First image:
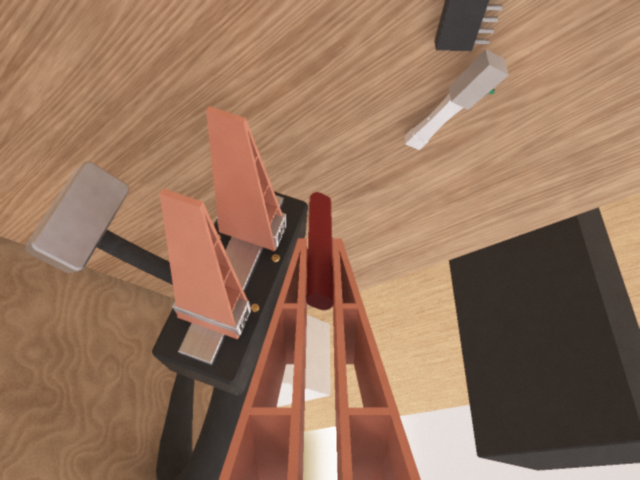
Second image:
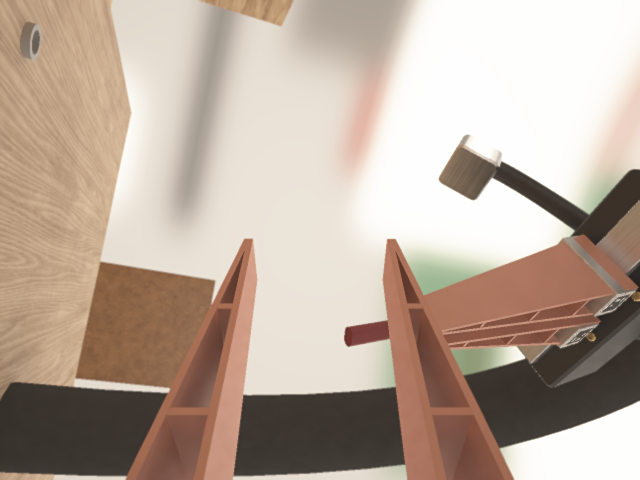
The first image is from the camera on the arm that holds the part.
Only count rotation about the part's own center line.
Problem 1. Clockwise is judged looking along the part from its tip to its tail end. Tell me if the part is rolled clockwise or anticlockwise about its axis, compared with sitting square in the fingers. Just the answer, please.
Anticlockwise

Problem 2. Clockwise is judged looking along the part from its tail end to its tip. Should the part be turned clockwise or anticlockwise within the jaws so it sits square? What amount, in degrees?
Anticlockwise, 30 degrees

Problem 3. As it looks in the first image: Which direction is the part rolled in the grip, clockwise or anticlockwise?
Clockwise

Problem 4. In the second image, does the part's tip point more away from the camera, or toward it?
Toward
